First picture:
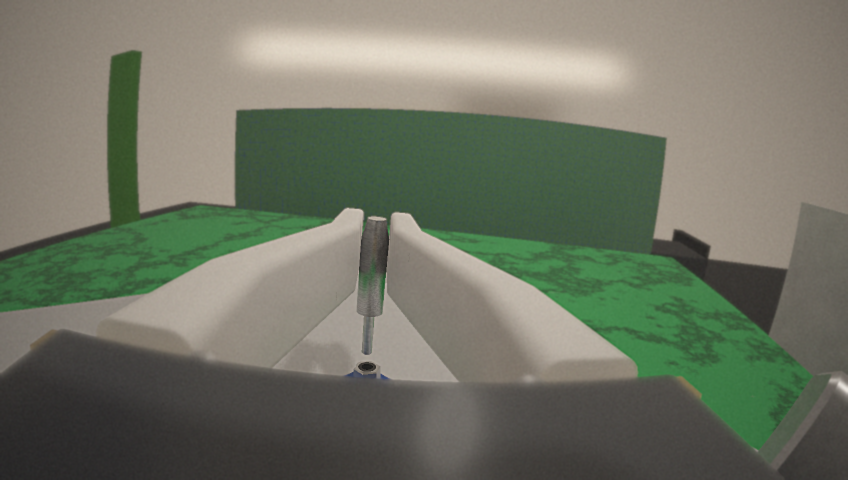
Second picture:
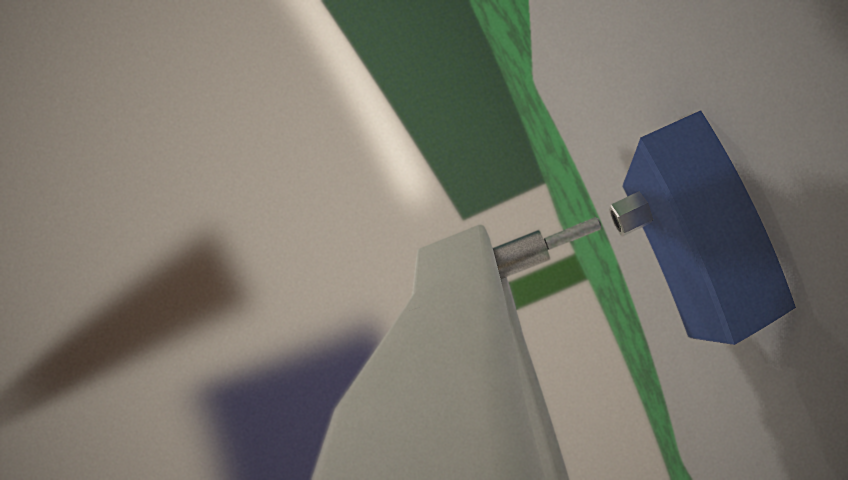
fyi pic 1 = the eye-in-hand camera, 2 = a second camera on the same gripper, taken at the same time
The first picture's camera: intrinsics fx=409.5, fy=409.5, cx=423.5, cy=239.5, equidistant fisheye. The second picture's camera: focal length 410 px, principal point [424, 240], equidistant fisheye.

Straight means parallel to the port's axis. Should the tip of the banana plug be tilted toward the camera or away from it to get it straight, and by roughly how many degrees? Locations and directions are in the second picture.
Toward the camera, 2°
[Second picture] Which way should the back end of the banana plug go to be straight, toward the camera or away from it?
Away from the camera, by 2°.
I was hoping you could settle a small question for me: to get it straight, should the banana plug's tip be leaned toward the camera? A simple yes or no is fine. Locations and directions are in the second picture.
Yes
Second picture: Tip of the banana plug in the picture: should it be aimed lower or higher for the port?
higher
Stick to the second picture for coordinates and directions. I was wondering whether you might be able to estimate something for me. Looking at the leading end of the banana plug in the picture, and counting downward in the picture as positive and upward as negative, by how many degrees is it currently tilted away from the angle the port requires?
+2°
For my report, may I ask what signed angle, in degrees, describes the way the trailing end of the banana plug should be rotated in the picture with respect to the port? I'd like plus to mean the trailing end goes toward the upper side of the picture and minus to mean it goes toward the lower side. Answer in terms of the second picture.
-2°
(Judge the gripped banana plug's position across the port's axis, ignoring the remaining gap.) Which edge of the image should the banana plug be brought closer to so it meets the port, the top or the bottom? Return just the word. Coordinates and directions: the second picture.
bottom
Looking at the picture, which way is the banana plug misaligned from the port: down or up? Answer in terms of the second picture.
Up
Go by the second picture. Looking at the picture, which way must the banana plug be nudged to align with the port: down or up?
Down
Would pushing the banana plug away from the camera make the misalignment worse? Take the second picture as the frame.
Yes
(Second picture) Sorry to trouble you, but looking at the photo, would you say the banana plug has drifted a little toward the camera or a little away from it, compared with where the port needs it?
away
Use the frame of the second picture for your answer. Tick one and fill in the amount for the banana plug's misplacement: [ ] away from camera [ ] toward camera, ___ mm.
Away from camera, 3 mm
